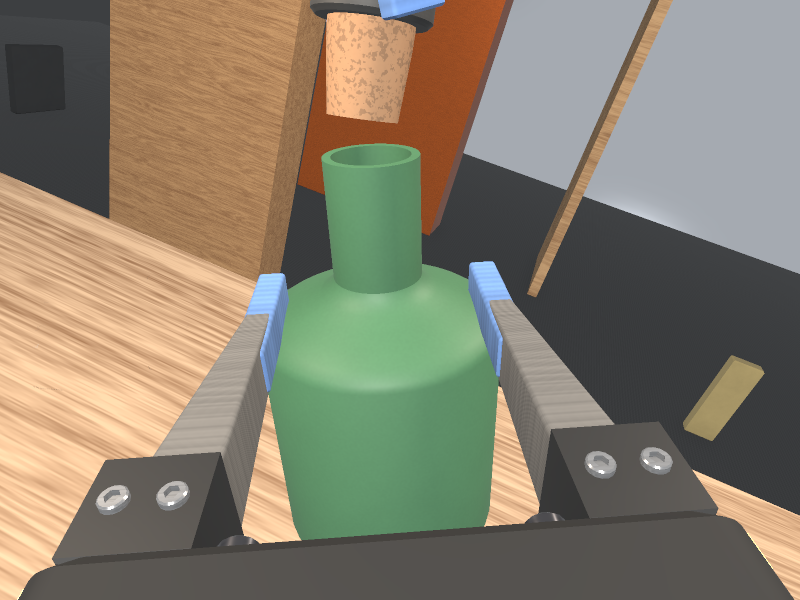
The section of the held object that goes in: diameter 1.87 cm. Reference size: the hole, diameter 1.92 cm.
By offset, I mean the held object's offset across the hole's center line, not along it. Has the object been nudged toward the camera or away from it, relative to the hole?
Toward it
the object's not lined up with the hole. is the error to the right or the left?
to the left
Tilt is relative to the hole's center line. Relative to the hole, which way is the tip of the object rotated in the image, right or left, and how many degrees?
Left, 9.8 degrees
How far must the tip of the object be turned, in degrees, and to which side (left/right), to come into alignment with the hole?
9.8 degrees, right
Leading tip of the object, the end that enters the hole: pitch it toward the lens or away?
Away
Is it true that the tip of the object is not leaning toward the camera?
No
